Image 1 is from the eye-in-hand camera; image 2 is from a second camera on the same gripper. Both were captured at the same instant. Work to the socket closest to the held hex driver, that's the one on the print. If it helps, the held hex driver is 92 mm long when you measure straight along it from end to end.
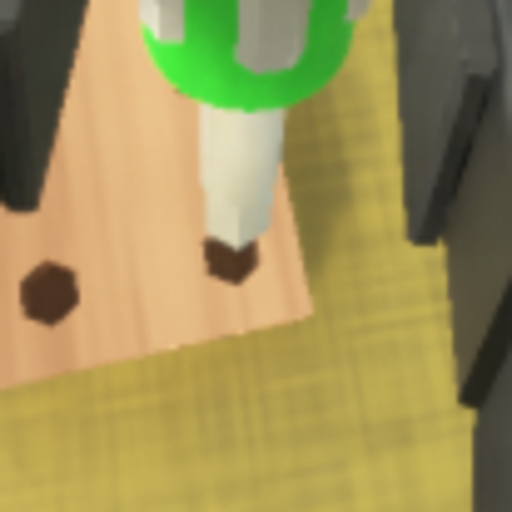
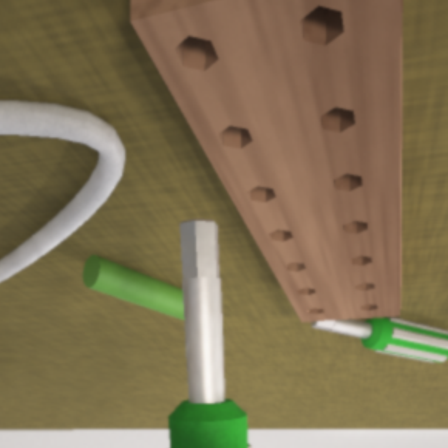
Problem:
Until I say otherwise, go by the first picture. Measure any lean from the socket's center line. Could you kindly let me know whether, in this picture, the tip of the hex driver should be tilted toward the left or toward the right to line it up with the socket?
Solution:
The tip should be tilted toward the left.
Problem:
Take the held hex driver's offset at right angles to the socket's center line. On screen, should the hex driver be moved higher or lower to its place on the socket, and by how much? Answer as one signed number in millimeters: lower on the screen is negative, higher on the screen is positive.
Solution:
-0.9 mm
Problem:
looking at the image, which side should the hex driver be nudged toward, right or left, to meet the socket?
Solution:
right
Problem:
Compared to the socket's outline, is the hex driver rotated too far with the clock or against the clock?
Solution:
with
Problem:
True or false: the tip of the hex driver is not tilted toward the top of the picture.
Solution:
True
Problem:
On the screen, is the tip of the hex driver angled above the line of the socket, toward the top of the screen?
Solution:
No
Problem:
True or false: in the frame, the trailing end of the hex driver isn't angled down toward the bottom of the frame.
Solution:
True
